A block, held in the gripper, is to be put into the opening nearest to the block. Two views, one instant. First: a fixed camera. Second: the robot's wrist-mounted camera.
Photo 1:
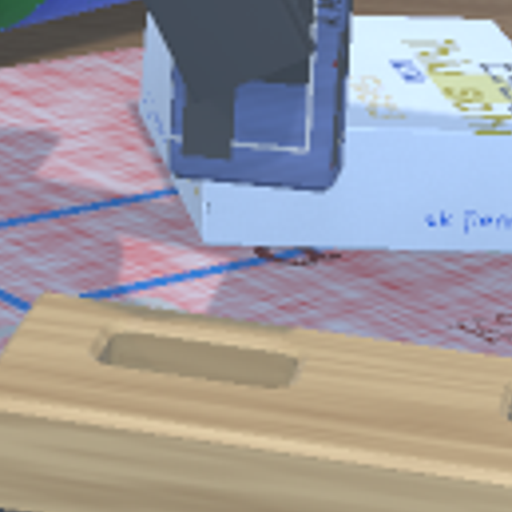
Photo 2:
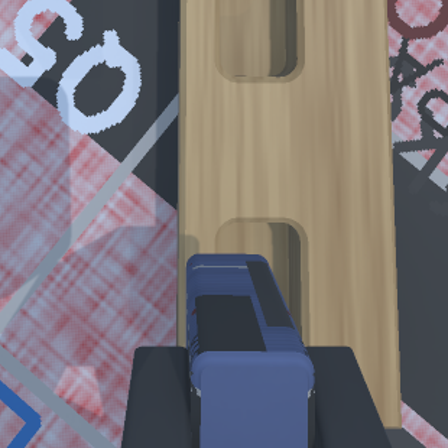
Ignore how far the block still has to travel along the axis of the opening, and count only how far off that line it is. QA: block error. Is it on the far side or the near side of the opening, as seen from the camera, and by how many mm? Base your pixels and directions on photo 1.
Far side, 8 mm
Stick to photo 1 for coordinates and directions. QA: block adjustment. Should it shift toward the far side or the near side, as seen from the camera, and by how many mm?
Near side, 8 mm
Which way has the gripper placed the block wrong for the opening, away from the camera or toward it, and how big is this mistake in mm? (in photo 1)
Away from the camera, 8 mm.
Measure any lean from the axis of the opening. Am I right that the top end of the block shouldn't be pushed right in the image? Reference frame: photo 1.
No
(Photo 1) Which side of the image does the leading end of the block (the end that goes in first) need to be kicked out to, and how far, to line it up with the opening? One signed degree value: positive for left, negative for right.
2°
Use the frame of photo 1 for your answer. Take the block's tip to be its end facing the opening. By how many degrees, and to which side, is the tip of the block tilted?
2° to the right
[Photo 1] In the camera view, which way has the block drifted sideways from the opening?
To the right
